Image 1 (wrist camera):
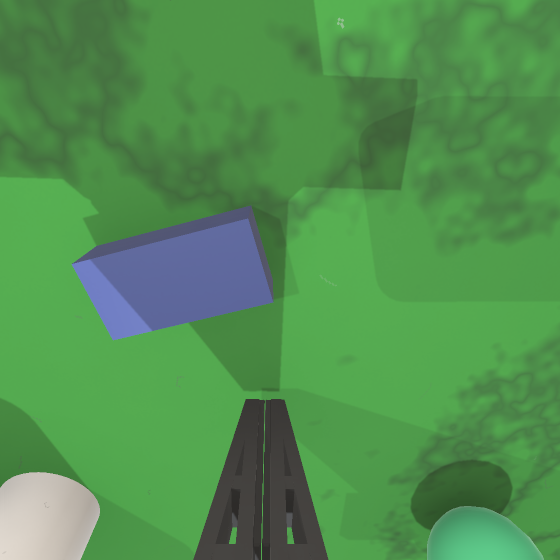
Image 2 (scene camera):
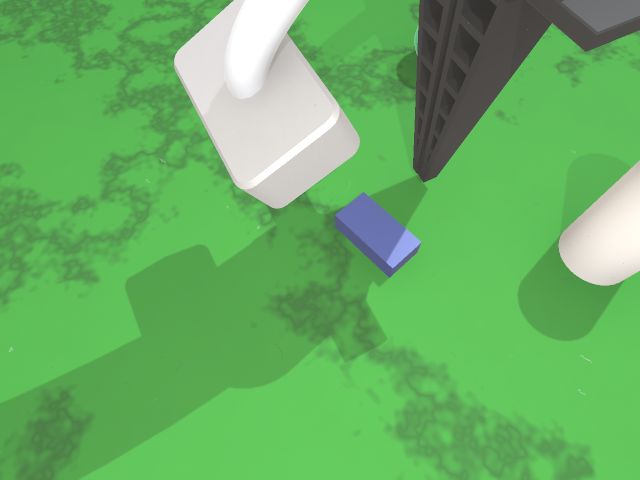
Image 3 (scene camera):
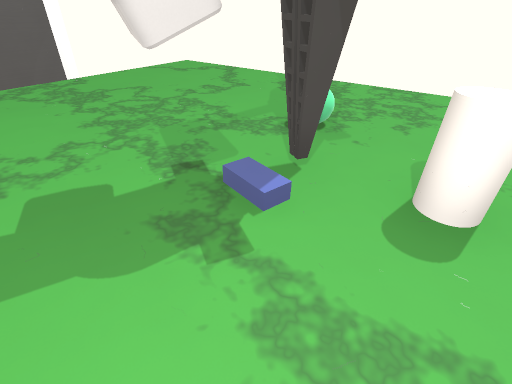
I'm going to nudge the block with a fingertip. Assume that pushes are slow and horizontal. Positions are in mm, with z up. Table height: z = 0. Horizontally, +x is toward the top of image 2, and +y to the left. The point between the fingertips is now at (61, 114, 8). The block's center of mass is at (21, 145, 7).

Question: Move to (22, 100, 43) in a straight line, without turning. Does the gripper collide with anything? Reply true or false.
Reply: false
